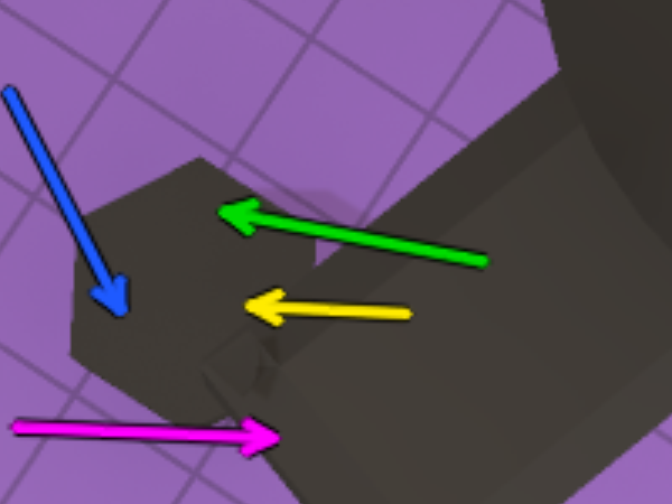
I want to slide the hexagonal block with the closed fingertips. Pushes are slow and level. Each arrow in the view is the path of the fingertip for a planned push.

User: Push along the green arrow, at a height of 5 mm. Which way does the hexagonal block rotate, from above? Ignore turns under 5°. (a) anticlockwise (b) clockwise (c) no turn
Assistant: a
